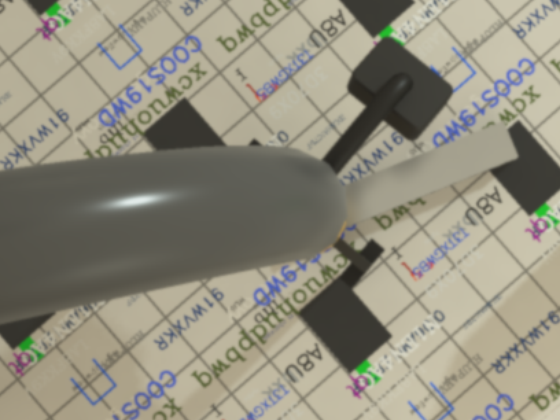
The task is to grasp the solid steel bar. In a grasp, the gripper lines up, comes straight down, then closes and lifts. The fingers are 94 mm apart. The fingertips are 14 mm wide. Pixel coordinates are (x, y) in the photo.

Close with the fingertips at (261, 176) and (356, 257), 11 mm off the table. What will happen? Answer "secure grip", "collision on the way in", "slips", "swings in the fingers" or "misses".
swings in the fingers
